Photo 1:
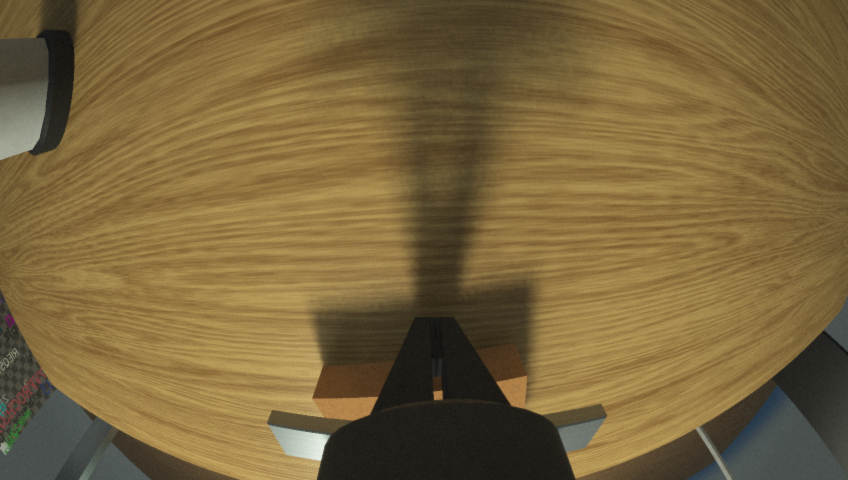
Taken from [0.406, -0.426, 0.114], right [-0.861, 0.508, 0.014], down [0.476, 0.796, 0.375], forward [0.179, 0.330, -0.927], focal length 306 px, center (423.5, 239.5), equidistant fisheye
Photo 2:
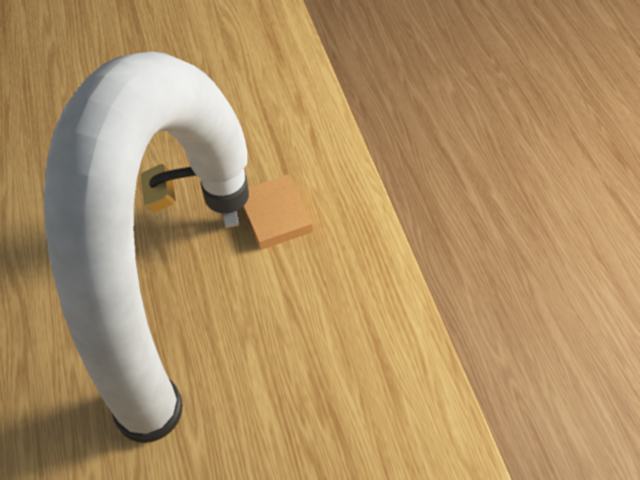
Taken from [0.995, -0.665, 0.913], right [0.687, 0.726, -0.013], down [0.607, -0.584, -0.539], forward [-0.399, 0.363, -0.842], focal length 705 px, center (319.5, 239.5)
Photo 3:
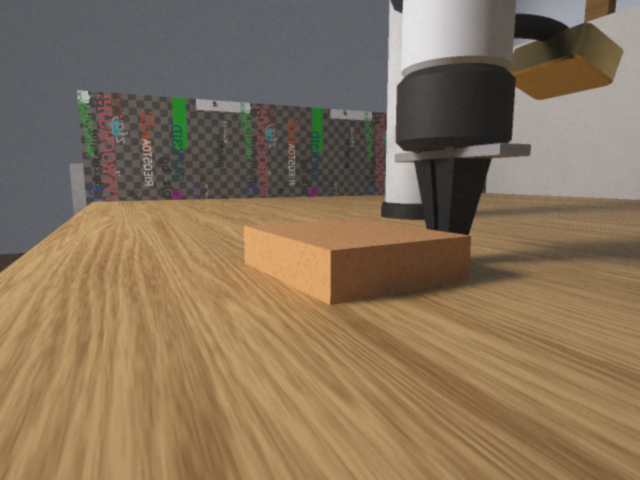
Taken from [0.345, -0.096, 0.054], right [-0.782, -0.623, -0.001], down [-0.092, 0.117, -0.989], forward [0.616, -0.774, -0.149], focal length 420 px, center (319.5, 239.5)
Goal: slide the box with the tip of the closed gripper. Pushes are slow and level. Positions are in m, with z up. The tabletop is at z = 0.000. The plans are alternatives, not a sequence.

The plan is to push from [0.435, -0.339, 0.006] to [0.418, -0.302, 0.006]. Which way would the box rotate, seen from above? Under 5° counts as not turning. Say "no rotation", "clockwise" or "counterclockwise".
clockwise

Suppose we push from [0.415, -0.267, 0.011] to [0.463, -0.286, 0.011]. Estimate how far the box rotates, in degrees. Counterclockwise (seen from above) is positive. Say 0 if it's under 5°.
0
